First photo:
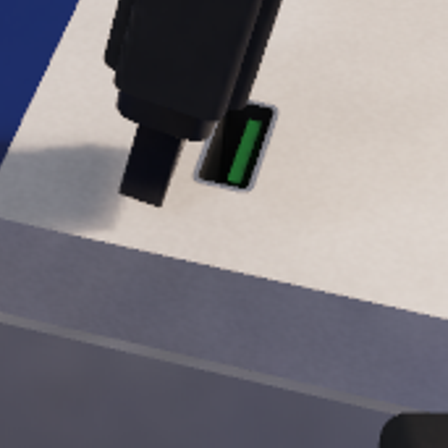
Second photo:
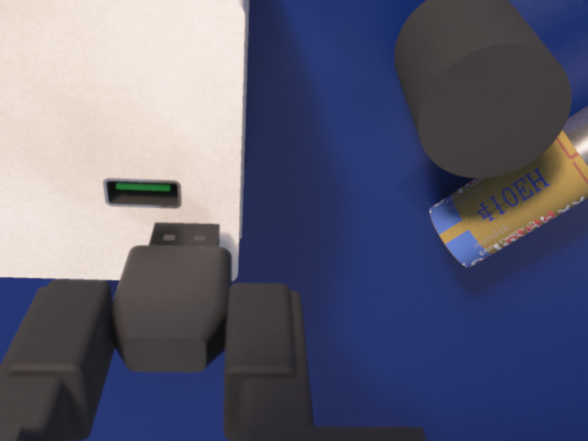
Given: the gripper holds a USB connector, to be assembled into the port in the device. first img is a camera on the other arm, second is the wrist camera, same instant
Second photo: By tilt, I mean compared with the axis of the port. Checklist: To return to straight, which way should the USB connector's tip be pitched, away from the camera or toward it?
The tip should be pitched 9.6° toward the camera.

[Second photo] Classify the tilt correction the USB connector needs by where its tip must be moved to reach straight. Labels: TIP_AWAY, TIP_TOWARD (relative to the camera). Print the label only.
TIP_TOWARD

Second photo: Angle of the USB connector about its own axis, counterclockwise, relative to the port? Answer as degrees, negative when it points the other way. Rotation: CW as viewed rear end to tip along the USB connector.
0.6

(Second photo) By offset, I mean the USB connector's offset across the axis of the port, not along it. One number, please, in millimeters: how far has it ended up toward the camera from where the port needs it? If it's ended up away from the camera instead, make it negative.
-5.1 mm

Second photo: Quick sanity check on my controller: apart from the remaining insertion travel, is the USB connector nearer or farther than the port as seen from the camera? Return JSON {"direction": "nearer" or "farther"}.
{"direction": "farther"}

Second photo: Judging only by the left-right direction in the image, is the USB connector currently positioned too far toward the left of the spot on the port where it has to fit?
No

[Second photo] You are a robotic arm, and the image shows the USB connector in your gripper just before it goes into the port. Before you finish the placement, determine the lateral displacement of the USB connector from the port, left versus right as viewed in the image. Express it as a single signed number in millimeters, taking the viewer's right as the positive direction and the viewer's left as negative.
+9.2 mm
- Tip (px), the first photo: (154, 162)
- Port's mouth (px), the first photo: (236, 143)
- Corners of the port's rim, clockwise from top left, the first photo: (226, 98), (275, 109), (247, 190), (196, 179)
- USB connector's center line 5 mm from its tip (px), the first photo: (164, 127)
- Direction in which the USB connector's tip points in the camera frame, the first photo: [-0.20, 0.66, 0.72]
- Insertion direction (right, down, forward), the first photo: [-0.04, 0.70, 0.71]
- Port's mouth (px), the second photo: (142, 193)
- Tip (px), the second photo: (187, 232)
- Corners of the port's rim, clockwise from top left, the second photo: (105, 180), (177, 183), (178, 206), (108, 203)
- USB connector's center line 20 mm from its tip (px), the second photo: (176, 295)
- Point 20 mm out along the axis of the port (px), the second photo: (125, 268)
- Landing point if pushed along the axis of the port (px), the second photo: (188, 223)
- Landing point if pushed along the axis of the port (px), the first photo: (153, 182)
